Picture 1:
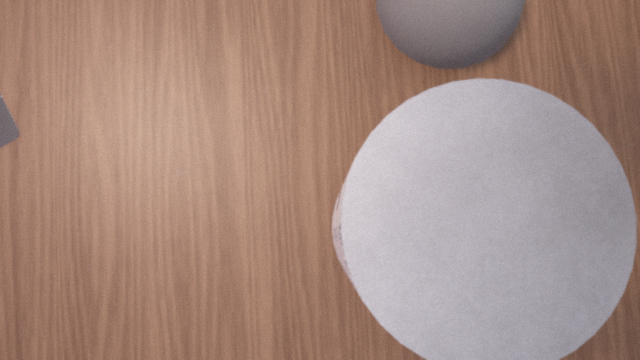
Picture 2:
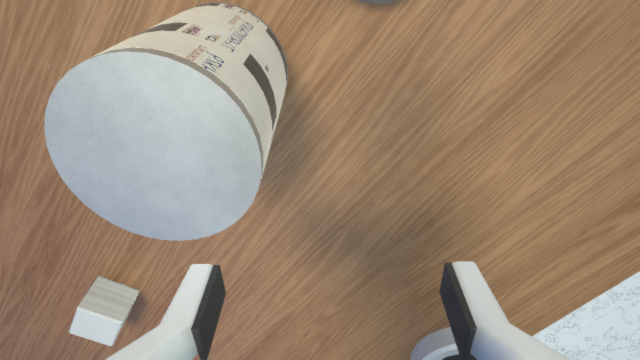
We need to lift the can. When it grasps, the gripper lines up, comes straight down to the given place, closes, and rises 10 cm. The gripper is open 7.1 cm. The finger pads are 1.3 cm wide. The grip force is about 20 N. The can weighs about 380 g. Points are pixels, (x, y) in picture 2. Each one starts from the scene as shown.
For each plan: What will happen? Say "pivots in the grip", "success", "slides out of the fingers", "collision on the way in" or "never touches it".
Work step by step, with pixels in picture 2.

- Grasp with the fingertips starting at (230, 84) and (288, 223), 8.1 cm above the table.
Way in: a finger hits the can at (192, 111).
Answer: collision on the way in

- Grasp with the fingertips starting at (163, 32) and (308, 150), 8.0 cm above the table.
Way in: a finger hits the can at (113, 64).
Answer: collision on the way in
